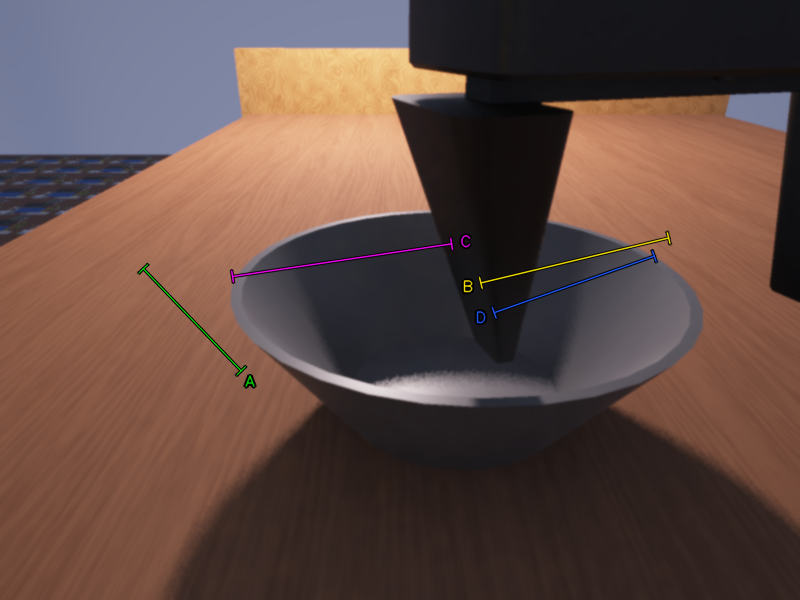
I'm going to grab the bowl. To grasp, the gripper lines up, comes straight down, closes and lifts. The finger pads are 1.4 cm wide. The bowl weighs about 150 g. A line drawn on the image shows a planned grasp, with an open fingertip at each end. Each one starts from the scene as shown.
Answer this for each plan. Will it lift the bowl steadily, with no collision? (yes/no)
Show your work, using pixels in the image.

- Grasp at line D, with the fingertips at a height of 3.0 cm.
Open fingertips: (494, 312) and (654, 256)
Way in: clear.
The fingers overlap it by 2.1 cm from their tips.
Width at the pads: 1.9 cm
Once gripped, the pads press on it about 20° from head-on.
Weight: about 150 g
Center of mass: (454, 345), 6.9 cm horizontally from the middle of where it's gripped
That's more twist than the pads can resist.
Answer: no

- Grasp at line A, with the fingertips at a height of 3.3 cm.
Open fingertips: (143, 268) and (241, 370)
Way in: a finger hits the bowl at (237, 323).
Answer: no
